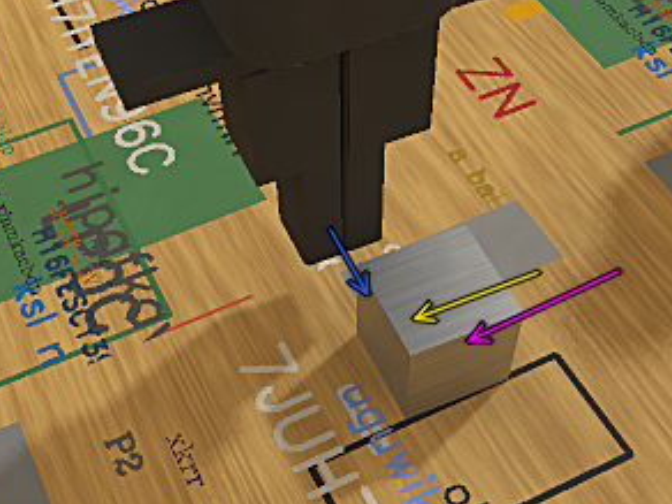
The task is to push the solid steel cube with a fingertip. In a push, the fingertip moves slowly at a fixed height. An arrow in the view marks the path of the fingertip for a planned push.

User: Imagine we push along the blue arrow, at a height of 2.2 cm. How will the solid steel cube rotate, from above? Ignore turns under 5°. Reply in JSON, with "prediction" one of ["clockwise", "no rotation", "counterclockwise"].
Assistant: {"prediction": "counterclockwise"}
